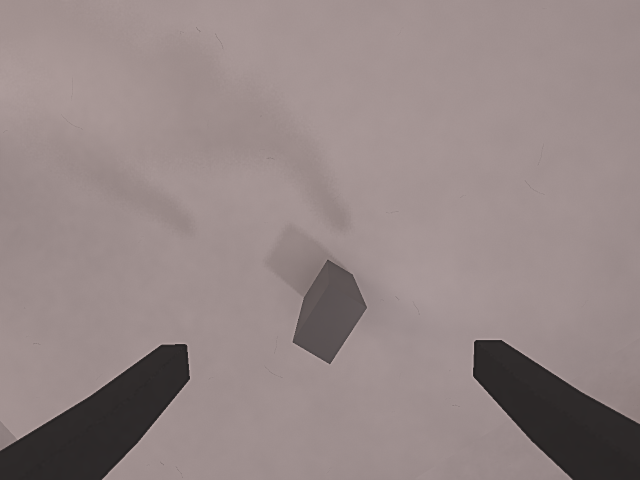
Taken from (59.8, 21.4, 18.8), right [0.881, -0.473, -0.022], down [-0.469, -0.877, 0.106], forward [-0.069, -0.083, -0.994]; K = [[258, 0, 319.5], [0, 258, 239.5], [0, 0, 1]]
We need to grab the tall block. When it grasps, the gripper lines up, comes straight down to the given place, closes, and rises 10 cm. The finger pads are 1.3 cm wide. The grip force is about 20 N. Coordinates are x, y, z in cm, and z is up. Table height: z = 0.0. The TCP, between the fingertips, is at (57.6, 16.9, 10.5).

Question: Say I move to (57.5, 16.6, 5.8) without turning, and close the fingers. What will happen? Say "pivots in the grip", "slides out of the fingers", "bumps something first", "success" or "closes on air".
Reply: success

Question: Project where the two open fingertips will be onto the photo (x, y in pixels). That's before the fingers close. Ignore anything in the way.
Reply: (237, 316) and (422, 313)

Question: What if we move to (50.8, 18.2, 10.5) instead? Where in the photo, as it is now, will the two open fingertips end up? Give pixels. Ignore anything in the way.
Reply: (9, 414) and (278, 412)

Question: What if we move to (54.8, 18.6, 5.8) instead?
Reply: (175, 307) and (360, 304)

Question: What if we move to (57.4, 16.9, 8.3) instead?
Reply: (212, 334) and (441, 331)

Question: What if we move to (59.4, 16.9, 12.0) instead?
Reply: (214, 365) and (566, 361)
